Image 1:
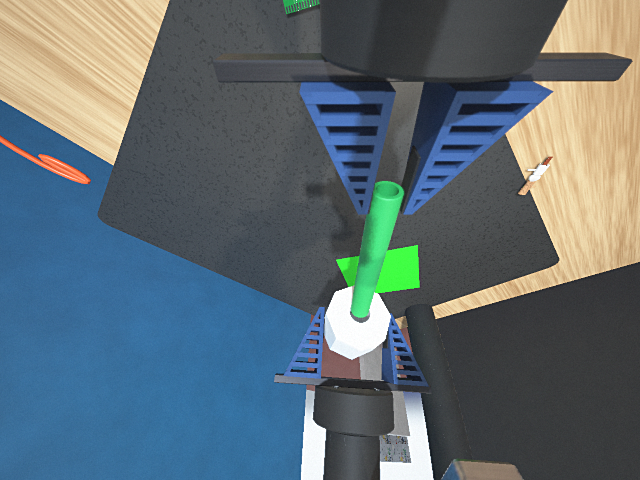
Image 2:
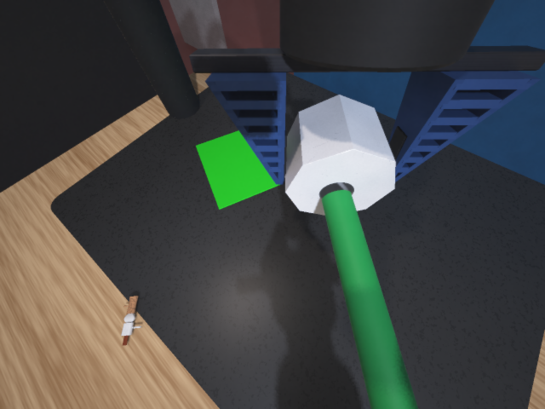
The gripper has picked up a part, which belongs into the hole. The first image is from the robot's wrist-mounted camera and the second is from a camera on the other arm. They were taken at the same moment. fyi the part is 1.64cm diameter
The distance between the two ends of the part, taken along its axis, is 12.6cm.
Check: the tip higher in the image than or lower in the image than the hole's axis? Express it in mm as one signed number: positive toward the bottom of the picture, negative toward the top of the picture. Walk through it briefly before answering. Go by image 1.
Tip at (359, 309), hole at (359, 312)
Gap along the axis ≈ 1.4 mm
Pushed straight in, it lands at (359, 309)
Its miss has a component of 2.7 px toward the top of the picture
Scale that way ≈ 1.08 px/mm
Offset = 2.7 / 1.08 = 2.5 mm
=> -2.5

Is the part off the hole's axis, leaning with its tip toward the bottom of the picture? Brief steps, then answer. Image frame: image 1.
Tip at (359, 309)
50 mm back along its center line: (367, 277)
If it were straight, that would be at (376, 283)
The difference has a component of 6.5 px toward the top of the picture
At about 1.23 px/mm, that's 6.5 / 1.23 = 5.3 mm
Its tail end leans asin(5.3 / 50) = 6° that way, so its tip points toward the bottom of the picture
=> Yes

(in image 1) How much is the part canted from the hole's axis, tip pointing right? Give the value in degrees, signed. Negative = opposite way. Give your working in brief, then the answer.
Tip at (359, 309)
50 mm back along its center line: (367, 277)
If it were straight, that would be at (376, 283)
The difference has a component of 7.8 px left
At about 1.33 px/mm, that's 7.8 / 1.33 = 5.9 mm
Its tail end leans asin(5.9 / 50) = 7° that way, so its tip points right
=> 7

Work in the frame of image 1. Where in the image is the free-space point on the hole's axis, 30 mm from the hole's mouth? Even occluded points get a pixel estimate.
(368, 298)

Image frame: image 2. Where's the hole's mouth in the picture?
(336, 192)

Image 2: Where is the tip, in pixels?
(336, 197)

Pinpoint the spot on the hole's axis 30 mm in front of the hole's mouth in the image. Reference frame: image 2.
(345, 244)

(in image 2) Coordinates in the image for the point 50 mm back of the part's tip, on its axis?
(362, 293)

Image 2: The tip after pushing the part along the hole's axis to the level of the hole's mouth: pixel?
(335, 195)

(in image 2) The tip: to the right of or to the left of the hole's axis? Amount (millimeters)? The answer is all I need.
Left, 0.5 mm
